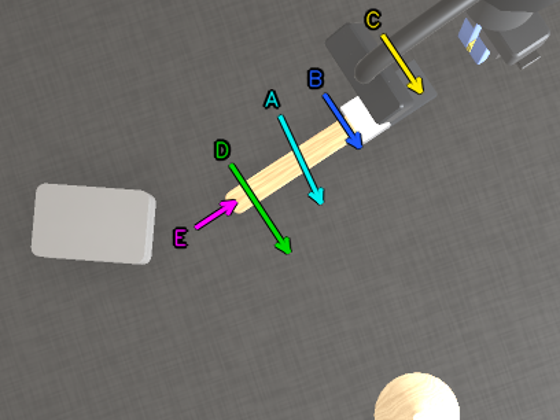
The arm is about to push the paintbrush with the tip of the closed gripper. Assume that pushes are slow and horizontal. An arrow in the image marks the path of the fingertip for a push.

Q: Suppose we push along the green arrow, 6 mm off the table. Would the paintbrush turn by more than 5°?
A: Yes
